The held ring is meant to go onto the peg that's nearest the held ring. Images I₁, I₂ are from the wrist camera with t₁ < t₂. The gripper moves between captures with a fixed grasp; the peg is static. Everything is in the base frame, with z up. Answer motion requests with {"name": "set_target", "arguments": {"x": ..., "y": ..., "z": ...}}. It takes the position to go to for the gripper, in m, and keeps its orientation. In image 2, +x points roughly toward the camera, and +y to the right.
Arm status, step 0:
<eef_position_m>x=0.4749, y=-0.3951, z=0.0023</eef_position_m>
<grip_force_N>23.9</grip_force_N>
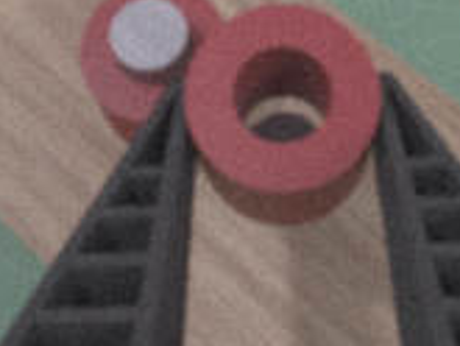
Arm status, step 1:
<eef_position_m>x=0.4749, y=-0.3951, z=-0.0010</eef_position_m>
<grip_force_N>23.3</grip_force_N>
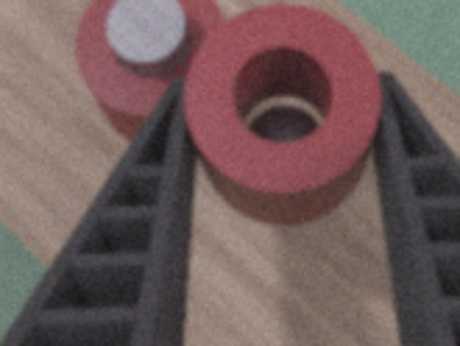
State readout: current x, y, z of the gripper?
x=0.4749, y=-0.3951, z=-0.0010
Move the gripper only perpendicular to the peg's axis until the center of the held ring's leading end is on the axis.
{"name": "set_target", "arguments": {"x": 0.4749, "y": -0.3950, "z": -0.0010}}
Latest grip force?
23.3 N
